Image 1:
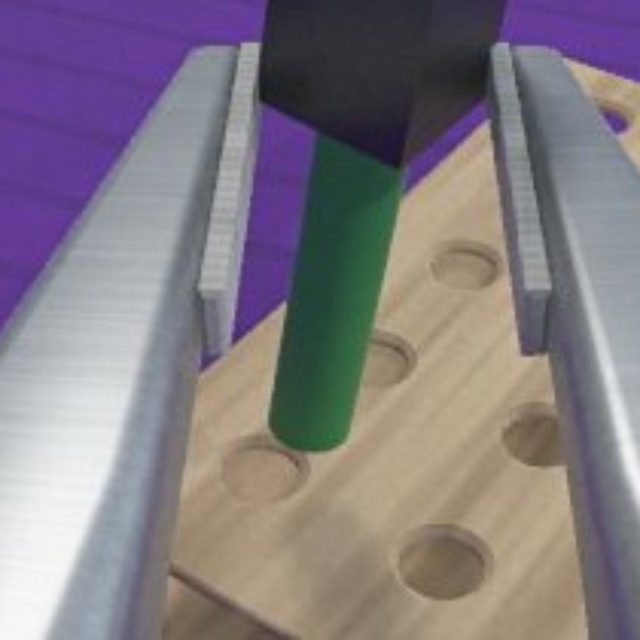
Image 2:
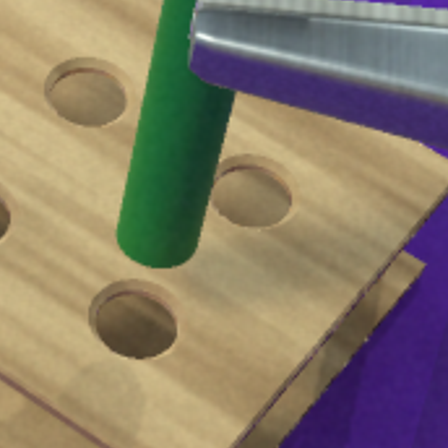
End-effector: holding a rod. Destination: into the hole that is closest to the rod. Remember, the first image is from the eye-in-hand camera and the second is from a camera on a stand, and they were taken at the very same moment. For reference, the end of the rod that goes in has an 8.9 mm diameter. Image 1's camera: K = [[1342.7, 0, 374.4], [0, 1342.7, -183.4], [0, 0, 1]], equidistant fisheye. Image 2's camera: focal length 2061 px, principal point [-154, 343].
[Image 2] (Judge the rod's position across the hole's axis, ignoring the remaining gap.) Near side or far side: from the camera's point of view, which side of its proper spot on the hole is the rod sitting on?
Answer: Far side

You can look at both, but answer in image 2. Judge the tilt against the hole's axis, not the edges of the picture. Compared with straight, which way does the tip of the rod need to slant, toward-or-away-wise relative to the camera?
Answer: Away from the camera

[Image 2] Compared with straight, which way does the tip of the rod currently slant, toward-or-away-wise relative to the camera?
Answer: Toward the camera
